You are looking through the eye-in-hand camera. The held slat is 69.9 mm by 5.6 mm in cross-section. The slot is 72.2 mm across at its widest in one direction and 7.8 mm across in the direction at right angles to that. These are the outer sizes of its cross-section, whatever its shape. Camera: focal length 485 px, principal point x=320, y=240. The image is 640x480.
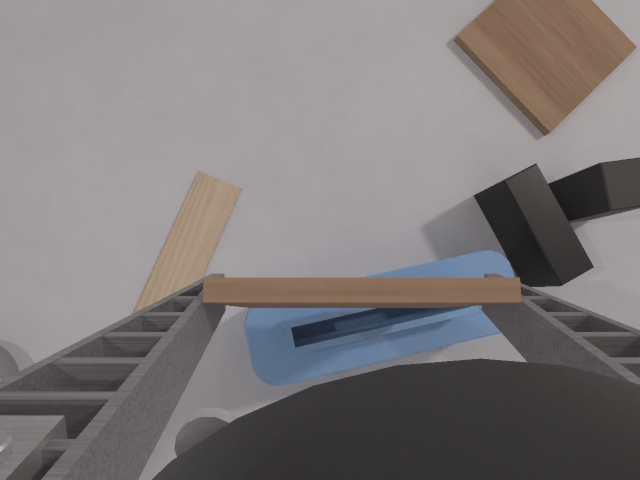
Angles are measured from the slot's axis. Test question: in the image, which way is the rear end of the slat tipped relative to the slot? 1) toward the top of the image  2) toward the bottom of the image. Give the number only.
1
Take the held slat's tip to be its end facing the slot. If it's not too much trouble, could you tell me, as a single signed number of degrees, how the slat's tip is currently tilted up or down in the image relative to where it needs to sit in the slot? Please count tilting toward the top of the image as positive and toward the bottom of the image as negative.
-2°
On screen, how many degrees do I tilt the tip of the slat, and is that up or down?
2°, up
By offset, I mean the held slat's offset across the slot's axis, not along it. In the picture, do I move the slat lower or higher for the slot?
Move it lower in the picture.
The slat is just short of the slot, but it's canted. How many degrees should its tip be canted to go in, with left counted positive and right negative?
+6°
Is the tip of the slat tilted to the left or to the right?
The tip is tilted to the right.
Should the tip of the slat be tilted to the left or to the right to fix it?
The tip should be tilted to the left.
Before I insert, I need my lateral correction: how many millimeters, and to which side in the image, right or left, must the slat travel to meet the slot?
17 mm, right
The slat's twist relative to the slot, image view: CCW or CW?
CW
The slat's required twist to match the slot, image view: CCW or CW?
CCW
